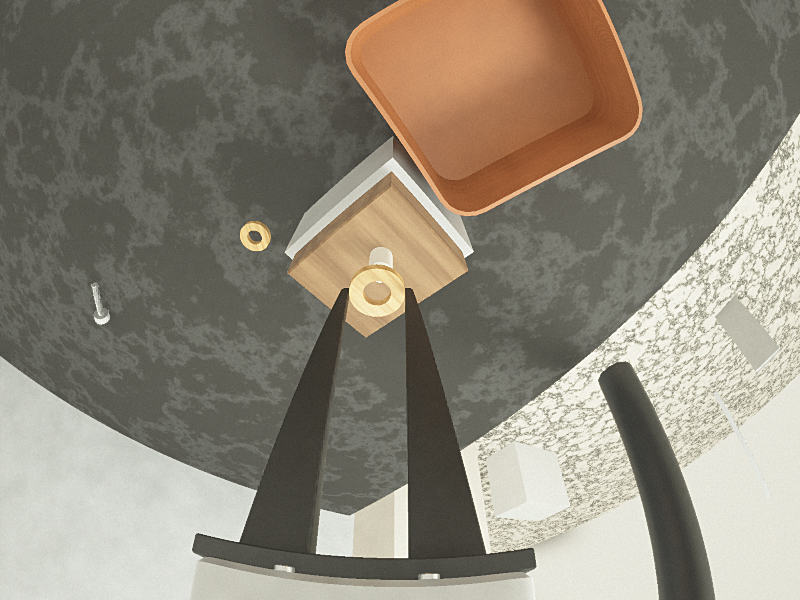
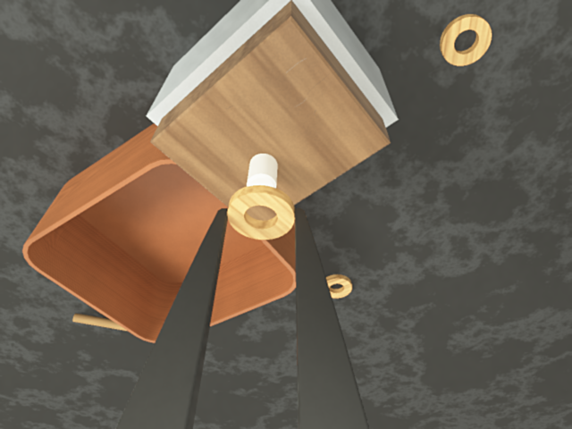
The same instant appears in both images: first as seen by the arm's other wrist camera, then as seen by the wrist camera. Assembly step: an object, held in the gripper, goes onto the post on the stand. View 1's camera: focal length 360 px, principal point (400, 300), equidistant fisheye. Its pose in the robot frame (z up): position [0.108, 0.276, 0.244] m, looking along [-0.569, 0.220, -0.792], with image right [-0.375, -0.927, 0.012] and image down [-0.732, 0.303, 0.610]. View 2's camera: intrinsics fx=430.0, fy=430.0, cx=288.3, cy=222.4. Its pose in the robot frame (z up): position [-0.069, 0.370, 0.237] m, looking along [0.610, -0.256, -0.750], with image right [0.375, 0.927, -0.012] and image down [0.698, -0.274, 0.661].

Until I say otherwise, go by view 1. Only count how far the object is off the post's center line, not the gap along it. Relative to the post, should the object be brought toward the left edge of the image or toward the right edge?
It should be brought toward the right edge.
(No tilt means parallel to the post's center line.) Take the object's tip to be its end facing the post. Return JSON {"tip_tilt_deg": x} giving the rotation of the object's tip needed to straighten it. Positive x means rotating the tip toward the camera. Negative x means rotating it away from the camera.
{"tip_tilt_deg": 5.2}
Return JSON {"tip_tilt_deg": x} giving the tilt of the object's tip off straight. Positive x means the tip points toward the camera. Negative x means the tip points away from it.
{"tip_tilt_deg": -5.2}
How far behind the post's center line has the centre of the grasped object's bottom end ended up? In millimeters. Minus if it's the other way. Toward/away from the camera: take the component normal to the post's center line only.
0
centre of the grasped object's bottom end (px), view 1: (377, 288)
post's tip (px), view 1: (380, 273)
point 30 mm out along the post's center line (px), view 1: (377, 313)
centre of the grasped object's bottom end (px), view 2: (261, 208)
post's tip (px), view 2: (261, 187)
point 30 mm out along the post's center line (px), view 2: (256, 239)
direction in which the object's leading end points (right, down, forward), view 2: [0.04, -0.72, 0.69]
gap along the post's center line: 13 mm
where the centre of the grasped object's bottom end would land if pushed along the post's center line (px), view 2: (263, 188)
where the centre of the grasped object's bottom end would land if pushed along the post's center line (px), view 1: (378, 272)
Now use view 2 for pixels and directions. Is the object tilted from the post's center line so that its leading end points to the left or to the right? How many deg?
1.2° right
